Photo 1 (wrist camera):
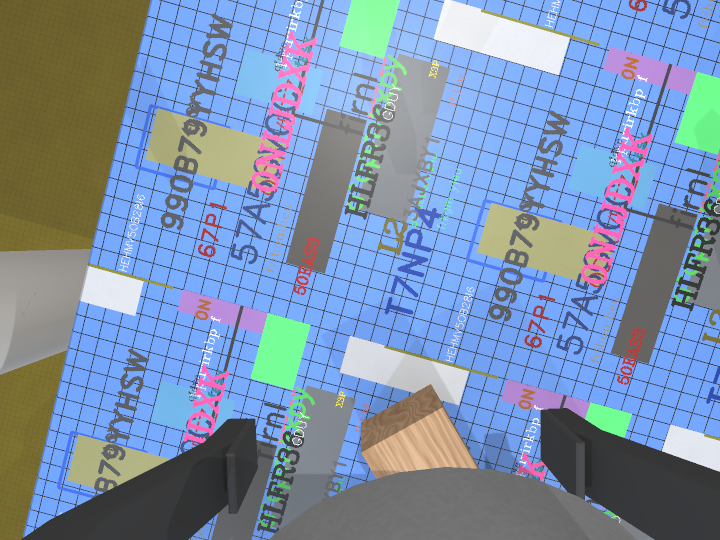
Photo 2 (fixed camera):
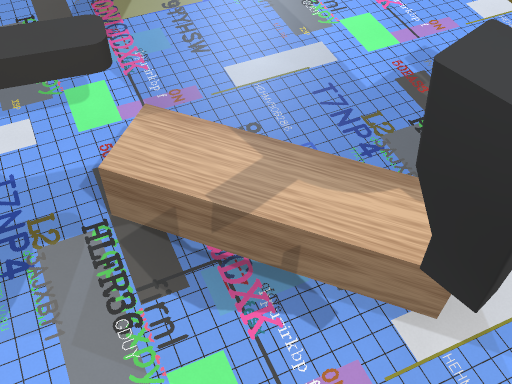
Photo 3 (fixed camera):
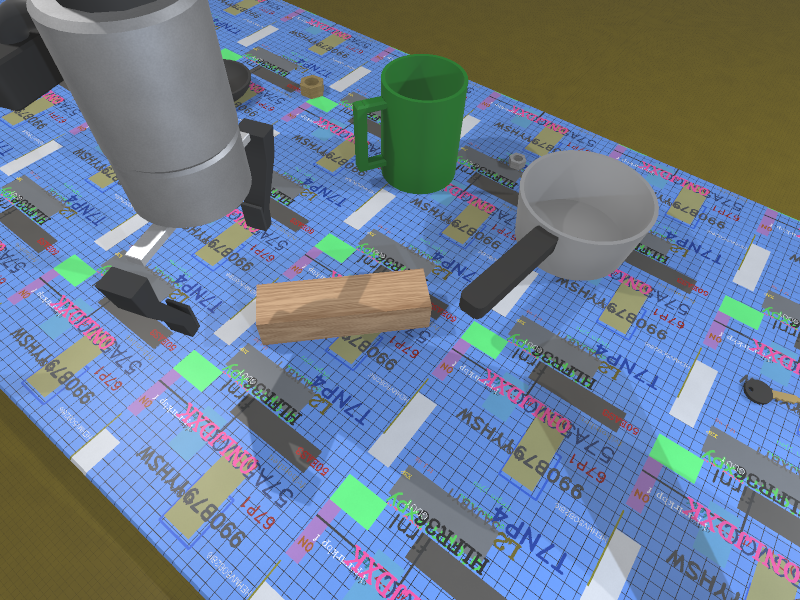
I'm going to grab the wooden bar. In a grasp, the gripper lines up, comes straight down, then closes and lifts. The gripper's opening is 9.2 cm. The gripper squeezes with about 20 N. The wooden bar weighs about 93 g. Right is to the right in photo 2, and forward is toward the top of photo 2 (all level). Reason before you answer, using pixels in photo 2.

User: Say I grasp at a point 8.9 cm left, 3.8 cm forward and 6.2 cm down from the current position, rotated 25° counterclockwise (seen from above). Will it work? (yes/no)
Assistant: Open fingertips: (199, 294) and (288, 133)
Their height above the table: 0.6 cm
Way in: clear.
The fingers overlap it by 2.4 cm from their tips.
Width at the pads: 3.8 cm
Once gripped, the pads press on it head-on.
Weight: about 93 g
Center of mass: (281, 204), 1.5 cm horizontally from the middle of where it's gripped
The pads can hold that.
Answer: yes
